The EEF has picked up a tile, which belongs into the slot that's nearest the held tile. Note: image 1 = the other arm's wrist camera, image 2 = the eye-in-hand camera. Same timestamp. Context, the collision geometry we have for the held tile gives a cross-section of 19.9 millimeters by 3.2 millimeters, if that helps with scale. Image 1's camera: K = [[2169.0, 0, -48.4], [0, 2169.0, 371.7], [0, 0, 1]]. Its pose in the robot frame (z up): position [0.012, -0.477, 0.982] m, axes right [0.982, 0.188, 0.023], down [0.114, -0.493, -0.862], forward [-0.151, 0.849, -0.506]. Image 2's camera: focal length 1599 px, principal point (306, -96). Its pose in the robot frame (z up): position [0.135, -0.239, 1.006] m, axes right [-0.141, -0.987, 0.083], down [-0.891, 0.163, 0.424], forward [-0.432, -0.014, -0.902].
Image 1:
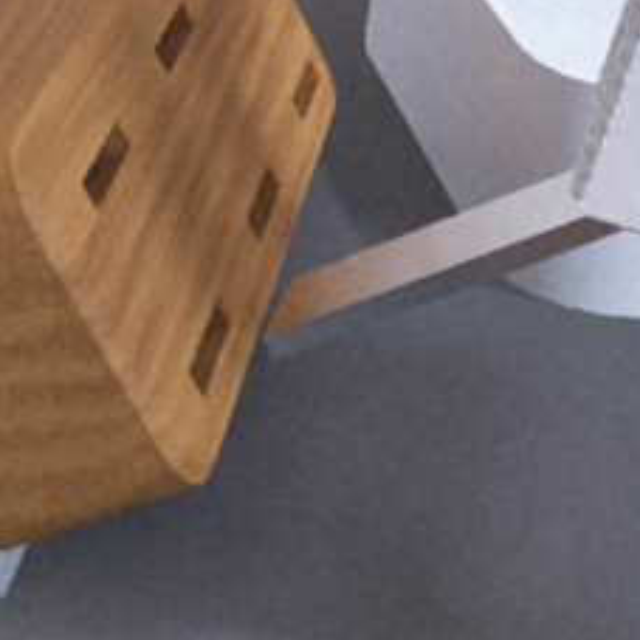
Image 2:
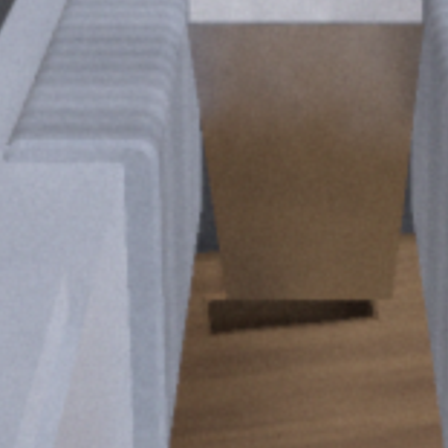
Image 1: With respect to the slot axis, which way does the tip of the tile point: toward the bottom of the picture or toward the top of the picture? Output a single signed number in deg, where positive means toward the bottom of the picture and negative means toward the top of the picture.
0
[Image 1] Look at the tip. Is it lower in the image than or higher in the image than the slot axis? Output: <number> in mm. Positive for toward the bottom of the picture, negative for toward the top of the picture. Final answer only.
-0.4
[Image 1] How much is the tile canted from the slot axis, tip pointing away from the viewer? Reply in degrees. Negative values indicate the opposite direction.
0
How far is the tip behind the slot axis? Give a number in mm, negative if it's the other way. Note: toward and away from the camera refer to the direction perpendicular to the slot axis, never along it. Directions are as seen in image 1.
-2.7
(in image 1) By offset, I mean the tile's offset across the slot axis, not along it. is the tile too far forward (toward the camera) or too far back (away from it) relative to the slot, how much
too far forward, 2.7 mm
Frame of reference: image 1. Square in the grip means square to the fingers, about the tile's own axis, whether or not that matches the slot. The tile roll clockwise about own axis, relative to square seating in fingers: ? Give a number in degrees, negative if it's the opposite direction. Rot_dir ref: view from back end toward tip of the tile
0
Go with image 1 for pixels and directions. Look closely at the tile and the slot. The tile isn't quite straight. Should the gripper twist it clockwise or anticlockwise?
anticlockwise
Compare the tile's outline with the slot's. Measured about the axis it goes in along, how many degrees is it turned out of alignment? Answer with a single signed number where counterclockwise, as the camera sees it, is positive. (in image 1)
-6 degrees
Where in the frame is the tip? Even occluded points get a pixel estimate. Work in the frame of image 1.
(281, 319)
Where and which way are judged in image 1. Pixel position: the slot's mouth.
(213, 348)
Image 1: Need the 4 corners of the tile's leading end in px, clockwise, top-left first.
(290, 279), (301, 301), (272, 361), (260, 338)
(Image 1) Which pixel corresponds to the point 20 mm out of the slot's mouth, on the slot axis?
(354, 295)
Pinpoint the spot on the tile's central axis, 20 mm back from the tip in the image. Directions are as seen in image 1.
(429, 263)
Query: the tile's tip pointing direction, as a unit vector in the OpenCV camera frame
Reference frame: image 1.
[-0.83, 0.33, 0.46]
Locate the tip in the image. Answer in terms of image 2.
(309, 287)
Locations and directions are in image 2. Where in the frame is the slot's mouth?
(290, 307)
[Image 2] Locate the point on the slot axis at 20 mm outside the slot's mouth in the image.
(288, 251)
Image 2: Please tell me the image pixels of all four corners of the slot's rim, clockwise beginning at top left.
(207, 299), (369, 283), (373, 315), (209, 331)
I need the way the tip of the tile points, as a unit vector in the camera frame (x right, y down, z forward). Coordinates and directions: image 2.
[0.01, 0.54, 0.84]
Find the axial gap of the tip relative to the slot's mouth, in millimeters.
10.9
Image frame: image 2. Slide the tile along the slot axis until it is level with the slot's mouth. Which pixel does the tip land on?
(309, 316)
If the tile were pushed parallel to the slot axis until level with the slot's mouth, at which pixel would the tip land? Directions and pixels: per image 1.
(205, 347)
